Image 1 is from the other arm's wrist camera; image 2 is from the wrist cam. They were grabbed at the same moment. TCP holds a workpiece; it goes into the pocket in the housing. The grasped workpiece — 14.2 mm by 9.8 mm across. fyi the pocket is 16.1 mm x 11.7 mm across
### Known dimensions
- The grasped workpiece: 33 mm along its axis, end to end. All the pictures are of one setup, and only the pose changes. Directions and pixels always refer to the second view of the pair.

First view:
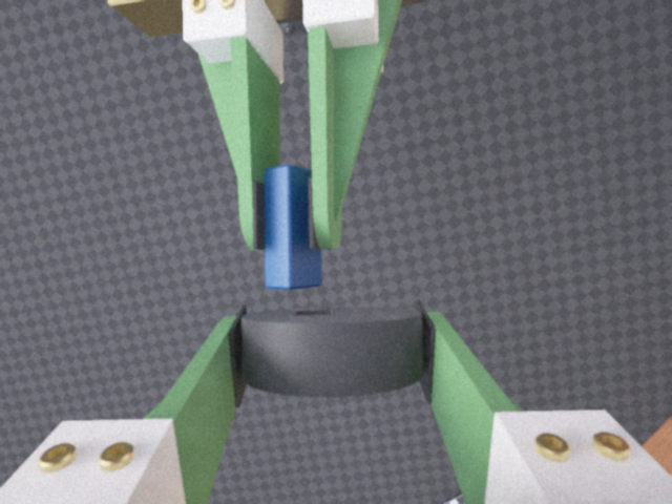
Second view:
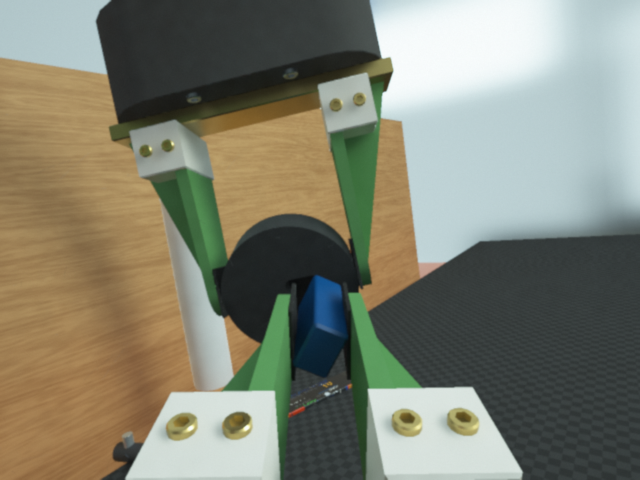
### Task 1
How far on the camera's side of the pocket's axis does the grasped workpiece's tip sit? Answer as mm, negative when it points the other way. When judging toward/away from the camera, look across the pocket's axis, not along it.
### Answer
4.1

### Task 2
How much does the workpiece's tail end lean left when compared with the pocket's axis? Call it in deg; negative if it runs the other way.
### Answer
1

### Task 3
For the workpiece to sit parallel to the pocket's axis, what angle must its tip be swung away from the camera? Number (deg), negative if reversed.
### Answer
-3
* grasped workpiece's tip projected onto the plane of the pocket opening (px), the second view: (318, 287)
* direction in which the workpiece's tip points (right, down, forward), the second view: [0.00, -0.30, 0.95]

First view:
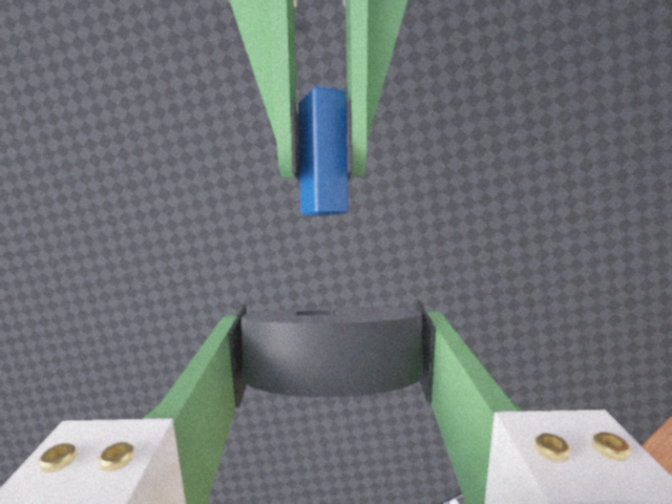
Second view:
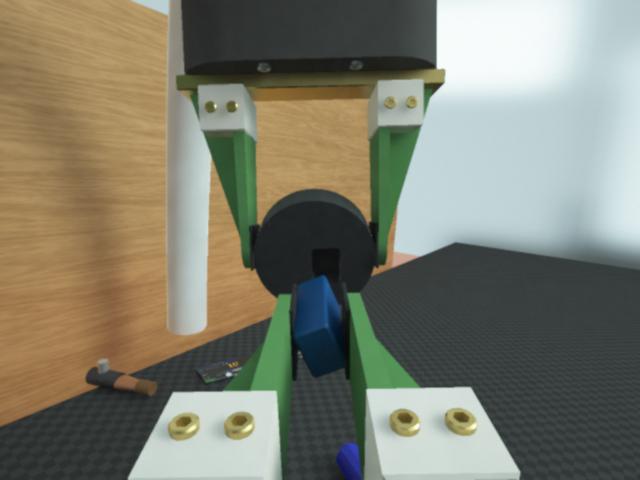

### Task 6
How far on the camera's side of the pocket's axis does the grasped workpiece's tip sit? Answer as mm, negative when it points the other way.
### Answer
3.2

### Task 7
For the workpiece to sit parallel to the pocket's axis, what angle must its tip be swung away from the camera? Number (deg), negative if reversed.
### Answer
-7
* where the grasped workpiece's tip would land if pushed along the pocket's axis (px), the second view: (318, 259)
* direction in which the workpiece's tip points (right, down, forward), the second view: [0.00, -0.30, 0.95]

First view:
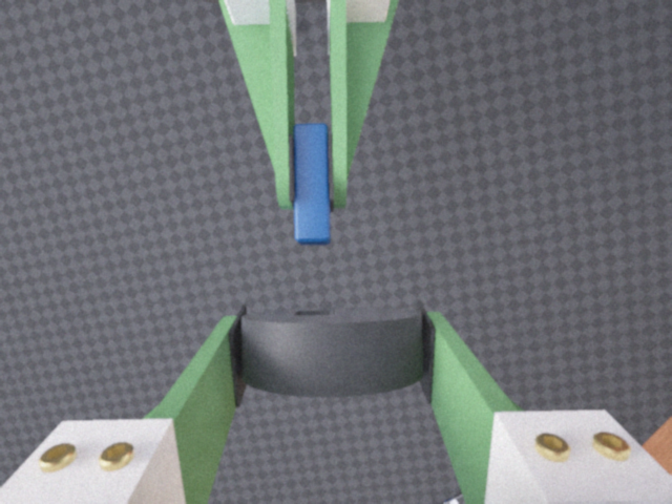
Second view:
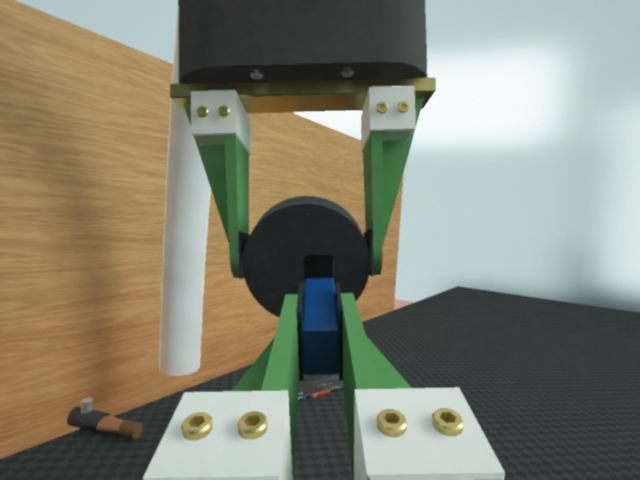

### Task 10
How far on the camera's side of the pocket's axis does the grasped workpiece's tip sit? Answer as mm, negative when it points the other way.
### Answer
0.0

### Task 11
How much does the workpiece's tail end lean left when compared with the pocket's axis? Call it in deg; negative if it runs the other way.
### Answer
0

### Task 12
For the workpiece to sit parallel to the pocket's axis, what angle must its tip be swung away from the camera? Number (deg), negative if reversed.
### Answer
0
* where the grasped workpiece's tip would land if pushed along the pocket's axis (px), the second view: (318, 274)
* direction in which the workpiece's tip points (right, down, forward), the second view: [0.00, -0.30, 0.95]
